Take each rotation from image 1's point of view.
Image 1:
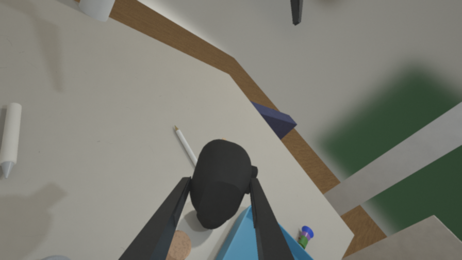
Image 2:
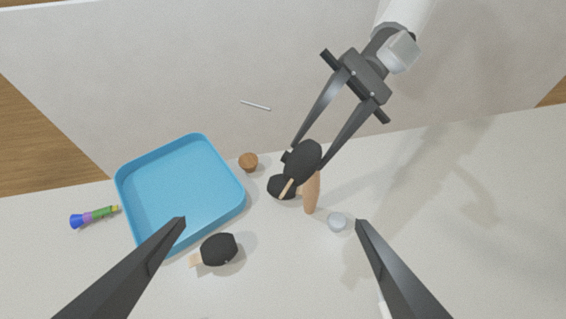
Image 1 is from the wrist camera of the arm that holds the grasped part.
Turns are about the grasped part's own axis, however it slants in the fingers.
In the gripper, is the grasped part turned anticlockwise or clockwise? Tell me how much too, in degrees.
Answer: 18° clockwise
